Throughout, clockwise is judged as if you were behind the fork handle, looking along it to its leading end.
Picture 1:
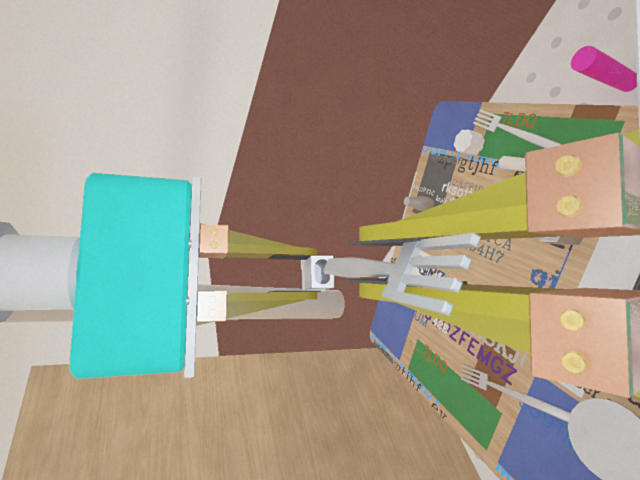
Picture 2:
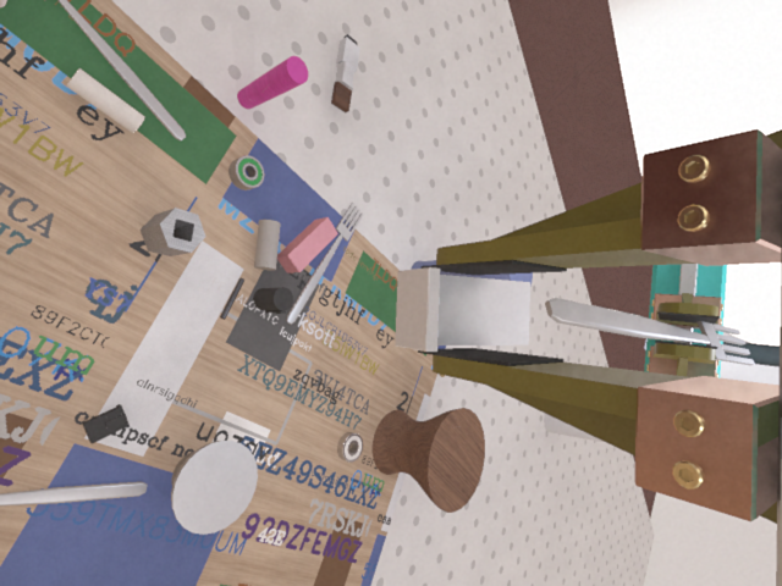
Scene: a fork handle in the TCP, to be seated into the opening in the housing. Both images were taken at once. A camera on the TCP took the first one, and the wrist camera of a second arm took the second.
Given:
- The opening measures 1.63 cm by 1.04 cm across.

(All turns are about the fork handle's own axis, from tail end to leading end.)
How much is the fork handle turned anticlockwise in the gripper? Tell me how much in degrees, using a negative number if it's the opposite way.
-25

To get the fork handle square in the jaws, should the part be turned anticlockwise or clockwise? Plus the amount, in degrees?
Anticlockwise, 25°
